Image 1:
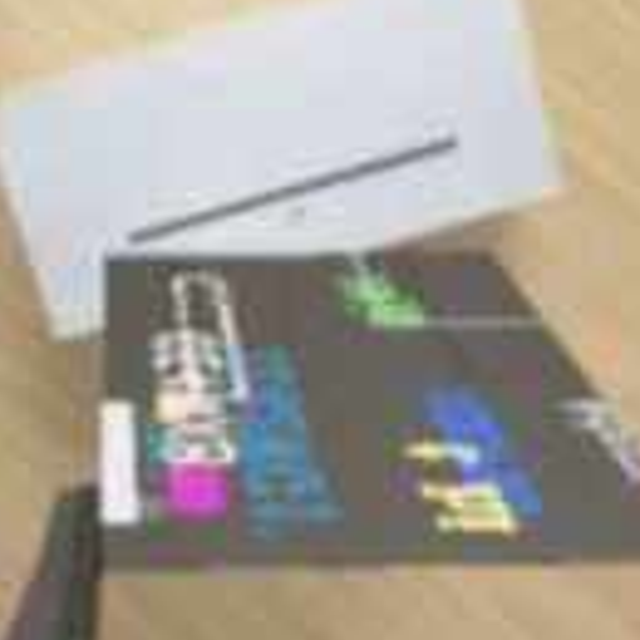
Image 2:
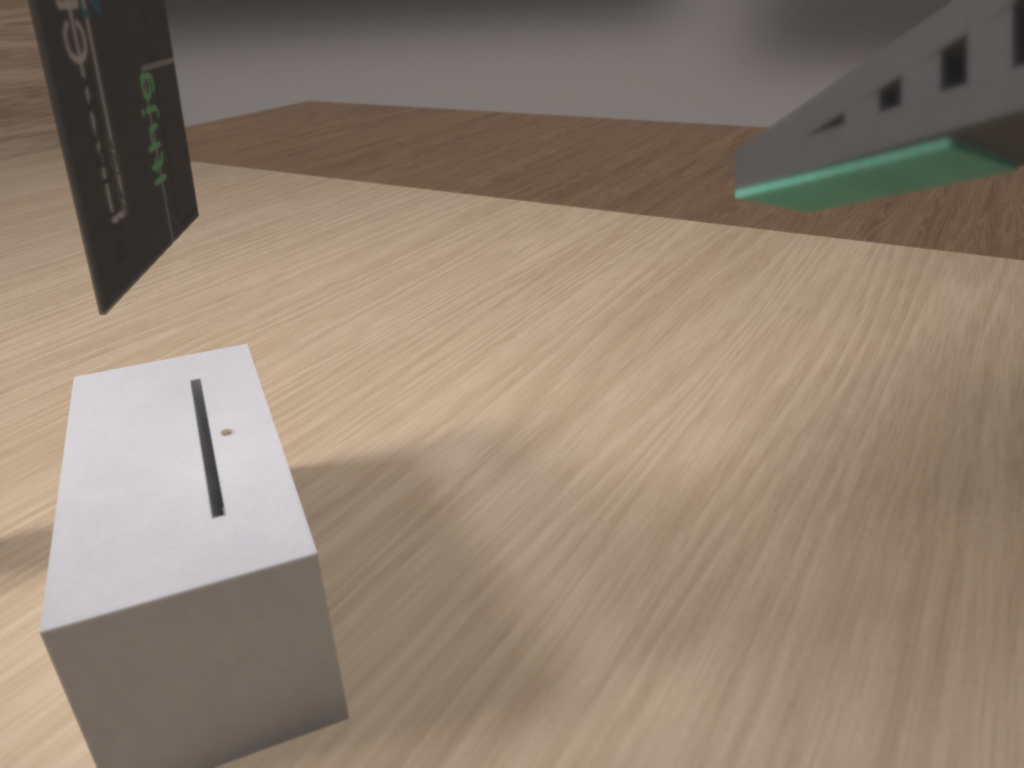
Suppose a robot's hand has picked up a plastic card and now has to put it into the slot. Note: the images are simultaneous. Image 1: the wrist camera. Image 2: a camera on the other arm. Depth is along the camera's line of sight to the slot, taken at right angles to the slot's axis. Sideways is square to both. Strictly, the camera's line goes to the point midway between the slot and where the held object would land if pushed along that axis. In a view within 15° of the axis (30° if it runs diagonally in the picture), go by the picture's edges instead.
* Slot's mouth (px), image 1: (291, 191)
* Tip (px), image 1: (297, 255)
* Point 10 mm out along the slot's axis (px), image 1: (297, 205)
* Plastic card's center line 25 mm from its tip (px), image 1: (321, 317)
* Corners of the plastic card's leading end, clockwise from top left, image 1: (113, 253), (480, 250), (480, 256), (113, 259)
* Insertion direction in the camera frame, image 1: [-0.01, -0.31, 0.95]
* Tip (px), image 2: (158, 257)
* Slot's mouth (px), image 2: (205, 437)
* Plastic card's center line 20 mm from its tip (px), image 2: (135, 133)
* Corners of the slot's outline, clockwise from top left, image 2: (190, 380), (200, 378), (225, 514), (211, 518)
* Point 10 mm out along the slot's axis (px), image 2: (193, 392)
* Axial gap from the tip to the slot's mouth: 37.1 mm
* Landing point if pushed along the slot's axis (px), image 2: (206, 444)
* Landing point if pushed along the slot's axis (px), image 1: (274, 196)
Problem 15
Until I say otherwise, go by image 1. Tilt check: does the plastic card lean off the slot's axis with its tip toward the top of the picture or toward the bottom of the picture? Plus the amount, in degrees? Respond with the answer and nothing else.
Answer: 3.2° up
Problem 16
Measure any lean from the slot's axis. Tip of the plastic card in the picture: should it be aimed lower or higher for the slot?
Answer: lower
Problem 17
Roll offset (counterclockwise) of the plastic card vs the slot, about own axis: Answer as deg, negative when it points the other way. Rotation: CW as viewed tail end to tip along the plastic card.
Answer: -16.9
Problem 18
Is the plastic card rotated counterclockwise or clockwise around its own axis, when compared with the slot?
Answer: Clockwise
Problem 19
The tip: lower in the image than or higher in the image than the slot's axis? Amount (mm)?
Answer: 0.8 mm lower
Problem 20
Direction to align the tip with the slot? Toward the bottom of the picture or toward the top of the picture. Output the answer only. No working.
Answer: Up
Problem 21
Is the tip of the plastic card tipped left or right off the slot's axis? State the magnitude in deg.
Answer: 1.1° left
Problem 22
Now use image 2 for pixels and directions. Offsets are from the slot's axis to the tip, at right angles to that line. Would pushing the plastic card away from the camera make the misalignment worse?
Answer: No
